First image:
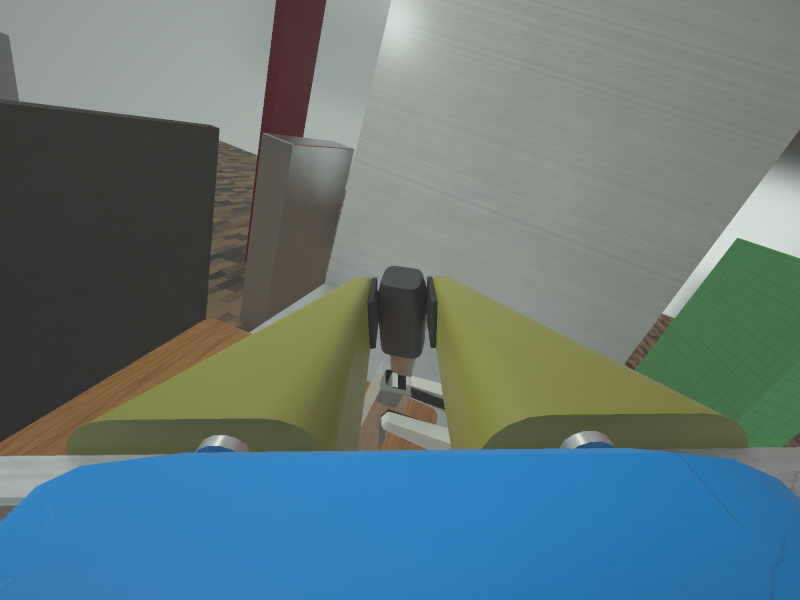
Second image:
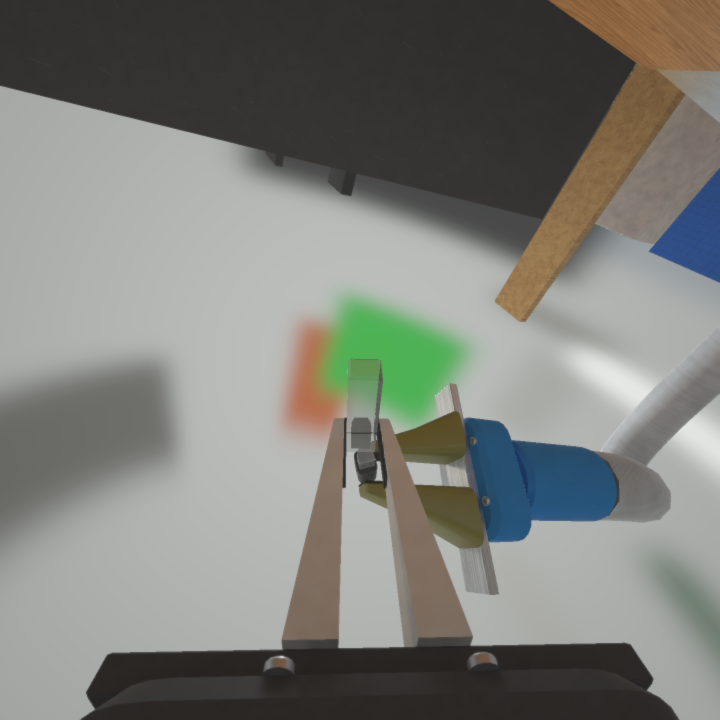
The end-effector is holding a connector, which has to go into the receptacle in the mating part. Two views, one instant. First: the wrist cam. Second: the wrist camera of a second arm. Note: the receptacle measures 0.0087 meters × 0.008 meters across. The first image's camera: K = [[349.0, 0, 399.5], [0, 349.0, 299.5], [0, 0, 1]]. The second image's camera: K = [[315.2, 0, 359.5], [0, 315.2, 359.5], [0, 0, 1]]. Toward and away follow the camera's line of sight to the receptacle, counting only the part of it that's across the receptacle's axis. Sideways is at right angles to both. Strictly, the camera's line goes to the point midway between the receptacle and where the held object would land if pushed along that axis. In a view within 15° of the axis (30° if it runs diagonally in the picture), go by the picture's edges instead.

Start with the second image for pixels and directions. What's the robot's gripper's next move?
Tilt the connector's tail end 19.6° nearer to the camera, pivoting on its tip. Twist it 13.7° anticlockwise, as seen from its tail end. Shift the connector 2.9 mm to the left and 1.3 mm nearer to the camera. Then slide it straight in.
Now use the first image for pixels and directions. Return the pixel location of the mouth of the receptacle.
(395, 378)
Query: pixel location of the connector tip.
(403, 365)
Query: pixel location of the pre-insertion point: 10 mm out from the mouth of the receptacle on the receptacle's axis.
(404, 362)
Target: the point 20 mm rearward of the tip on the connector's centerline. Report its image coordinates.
(402, 327)
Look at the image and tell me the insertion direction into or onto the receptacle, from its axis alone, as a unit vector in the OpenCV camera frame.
[-0.32, 0.72, 0.62]
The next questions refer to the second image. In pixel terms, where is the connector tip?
(365, 454)
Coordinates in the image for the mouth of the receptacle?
(360, 441)
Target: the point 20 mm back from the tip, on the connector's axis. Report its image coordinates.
(365, 464)
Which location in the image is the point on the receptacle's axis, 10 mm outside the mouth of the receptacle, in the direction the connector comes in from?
(359, 454)
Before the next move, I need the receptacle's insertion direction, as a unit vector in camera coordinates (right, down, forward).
[0.04, -0.78, -0.62]
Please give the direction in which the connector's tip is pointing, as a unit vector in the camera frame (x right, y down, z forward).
[-0.02, -0.53, -0.85]
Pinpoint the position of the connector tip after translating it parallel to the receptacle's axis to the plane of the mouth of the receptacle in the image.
(366, 439)
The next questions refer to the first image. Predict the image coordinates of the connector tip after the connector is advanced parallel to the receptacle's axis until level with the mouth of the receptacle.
(393, 384)
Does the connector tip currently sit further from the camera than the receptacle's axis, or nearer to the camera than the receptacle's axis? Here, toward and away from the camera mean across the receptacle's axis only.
Nearer
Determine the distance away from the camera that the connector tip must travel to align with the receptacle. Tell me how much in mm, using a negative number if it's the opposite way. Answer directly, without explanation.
+3.2
